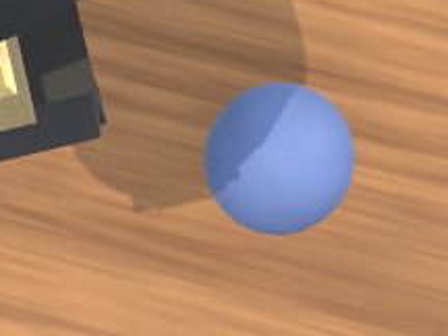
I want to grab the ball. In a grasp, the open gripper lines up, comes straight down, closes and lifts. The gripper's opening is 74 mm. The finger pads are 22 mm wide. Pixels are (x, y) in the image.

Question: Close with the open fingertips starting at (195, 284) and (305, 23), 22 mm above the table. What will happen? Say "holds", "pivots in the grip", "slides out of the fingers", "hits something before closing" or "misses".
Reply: holds
